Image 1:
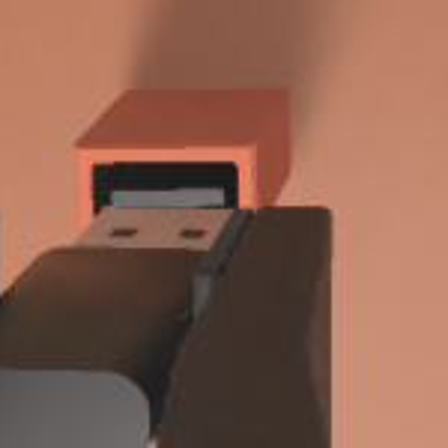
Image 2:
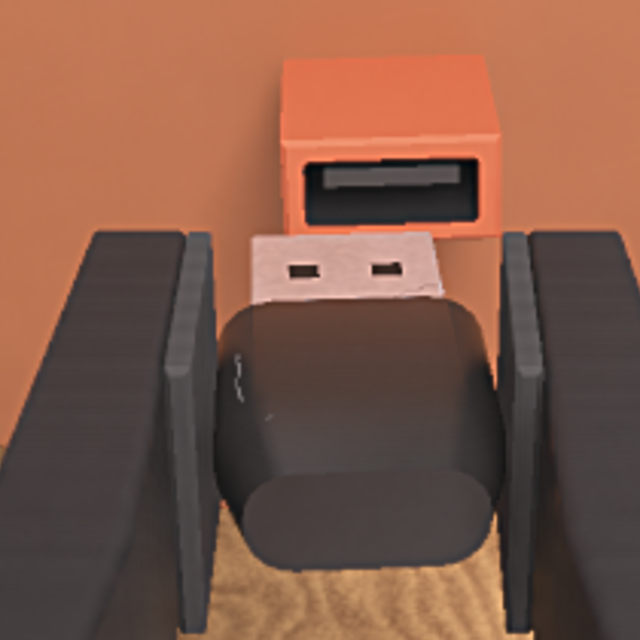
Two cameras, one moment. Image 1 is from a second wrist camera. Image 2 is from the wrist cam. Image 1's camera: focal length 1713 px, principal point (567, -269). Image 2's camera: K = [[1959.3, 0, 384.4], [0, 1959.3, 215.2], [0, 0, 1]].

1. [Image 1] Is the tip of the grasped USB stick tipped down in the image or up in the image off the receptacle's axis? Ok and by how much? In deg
0 deg

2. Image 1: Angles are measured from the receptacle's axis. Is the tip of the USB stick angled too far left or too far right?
Too far right

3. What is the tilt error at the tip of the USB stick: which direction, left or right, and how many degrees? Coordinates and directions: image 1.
Right, 2°

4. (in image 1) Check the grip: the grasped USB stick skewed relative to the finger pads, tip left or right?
right

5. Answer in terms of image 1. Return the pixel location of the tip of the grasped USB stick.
(178, 234)

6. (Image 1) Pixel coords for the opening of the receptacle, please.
(165, 191)

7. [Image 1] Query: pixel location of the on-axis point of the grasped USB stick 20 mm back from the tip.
(99, 342)

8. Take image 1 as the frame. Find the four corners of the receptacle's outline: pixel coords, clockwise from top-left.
(90, 162), (238, 160), (240, 219), (92, 221)

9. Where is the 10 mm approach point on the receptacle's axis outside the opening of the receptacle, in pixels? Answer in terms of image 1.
(134, 233)

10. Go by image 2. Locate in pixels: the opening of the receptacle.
(391, 192)

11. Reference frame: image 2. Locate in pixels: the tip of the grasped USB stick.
(341, 263)

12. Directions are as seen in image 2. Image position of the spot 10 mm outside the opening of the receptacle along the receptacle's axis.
(397, 253)

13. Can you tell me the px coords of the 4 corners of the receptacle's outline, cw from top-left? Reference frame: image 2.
(301, 161), (480, 156), (480, 222), (304, 228)

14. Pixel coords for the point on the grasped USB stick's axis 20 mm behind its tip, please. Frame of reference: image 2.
(357, 416)

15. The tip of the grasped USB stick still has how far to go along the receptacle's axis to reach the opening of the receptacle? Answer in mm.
10.8 mm

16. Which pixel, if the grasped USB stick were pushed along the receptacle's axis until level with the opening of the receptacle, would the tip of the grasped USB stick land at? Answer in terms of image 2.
(339, 196)

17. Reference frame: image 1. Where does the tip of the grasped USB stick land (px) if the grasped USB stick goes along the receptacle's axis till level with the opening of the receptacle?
(208, 188)

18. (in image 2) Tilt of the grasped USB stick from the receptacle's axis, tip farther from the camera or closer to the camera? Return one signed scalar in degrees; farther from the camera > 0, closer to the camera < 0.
0

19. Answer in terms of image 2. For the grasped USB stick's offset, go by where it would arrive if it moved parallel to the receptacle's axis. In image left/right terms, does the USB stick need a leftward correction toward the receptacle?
No
